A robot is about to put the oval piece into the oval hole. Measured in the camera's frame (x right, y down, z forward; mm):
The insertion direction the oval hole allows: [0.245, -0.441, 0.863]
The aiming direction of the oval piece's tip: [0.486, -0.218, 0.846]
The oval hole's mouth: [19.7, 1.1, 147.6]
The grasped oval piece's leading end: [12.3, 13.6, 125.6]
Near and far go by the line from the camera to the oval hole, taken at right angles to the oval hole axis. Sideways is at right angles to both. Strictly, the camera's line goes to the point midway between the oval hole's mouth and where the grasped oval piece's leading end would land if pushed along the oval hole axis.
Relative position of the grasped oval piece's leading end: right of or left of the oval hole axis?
Left
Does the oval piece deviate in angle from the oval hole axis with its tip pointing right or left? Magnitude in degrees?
Right, 17°
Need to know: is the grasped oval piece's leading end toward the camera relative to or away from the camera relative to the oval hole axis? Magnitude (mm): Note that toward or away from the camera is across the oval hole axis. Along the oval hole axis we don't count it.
Away, 1.3 mm
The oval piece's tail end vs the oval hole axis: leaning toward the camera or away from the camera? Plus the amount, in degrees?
Toward, 8°
